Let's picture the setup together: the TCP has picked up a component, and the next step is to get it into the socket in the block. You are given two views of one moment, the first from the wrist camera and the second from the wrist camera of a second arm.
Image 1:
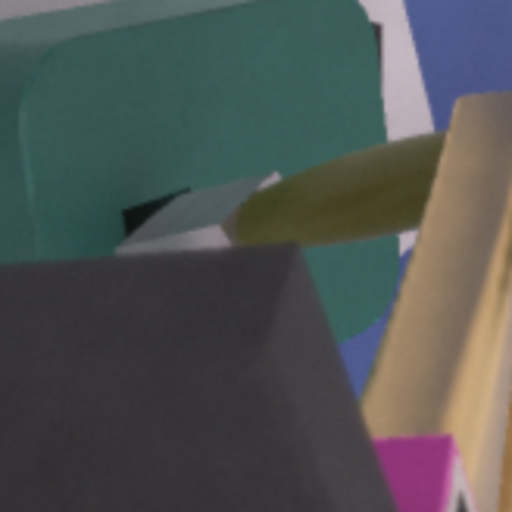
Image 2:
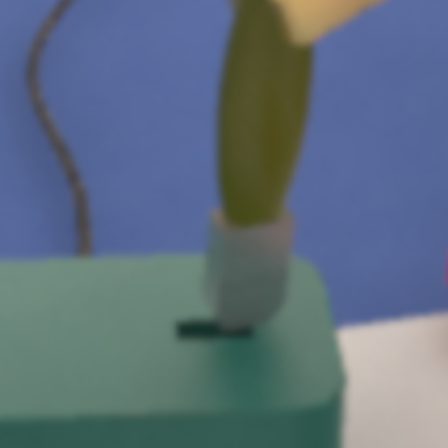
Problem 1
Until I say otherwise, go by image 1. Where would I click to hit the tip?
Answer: x=140, y=245

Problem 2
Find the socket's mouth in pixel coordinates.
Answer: x=160, y=223

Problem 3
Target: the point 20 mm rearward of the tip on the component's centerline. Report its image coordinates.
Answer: x=263, y=217

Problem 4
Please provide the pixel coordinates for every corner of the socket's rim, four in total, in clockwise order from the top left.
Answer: x=121, y=210, x=190, y=186, x=197, y=235, x=129, y=261

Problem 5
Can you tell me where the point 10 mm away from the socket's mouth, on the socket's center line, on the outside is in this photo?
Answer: x=226, y=226

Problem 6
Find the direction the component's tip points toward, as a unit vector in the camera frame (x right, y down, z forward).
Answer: [-0.81, 0.20, 0.55]

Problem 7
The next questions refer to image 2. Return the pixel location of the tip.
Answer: x=241, y=319

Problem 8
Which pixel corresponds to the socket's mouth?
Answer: x=213, y=329

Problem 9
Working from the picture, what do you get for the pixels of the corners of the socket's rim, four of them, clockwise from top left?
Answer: x=174, y=320, x=250, y=317, x=253, y=337, x=176, y=340

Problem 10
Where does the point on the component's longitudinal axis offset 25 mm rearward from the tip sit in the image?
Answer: x=255, y=184

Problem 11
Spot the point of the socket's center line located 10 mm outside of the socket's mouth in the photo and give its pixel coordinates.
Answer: x=213, y=269

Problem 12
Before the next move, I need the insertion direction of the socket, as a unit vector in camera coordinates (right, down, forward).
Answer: [0.09, 0.85, 0.53]

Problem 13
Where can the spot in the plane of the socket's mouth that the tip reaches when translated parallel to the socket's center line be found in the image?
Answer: x=241, y=323

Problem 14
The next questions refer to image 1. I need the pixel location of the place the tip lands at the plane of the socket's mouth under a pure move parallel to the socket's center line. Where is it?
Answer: x=136, y=245

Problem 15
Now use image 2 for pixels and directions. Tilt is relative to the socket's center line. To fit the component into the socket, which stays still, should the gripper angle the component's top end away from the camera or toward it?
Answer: Angle the top end 12.3 degrees away from the camera.

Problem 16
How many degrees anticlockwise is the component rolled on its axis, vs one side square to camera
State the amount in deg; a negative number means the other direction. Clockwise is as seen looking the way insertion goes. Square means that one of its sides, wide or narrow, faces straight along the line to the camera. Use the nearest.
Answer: 25.6

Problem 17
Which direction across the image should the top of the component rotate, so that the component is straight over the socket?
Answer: Left

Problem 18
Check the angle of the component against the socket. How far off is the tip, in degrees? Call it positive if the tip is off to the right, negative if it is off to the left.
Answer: -3.7°

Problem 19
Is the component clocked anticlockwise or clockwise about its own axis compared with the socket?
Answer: anticlockwise

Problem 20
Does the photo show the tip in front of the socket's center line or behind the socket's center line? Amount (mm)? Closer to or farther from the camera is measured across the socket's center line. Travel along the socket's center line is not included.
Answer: behind, 2 mm

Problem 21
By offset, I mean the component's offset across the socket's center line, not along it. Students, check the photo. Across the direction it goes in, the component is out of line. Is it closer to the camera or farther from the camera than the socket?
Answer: Farther

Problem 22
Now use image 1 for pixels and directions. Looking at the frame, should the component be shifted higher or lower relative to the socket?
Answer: Higher
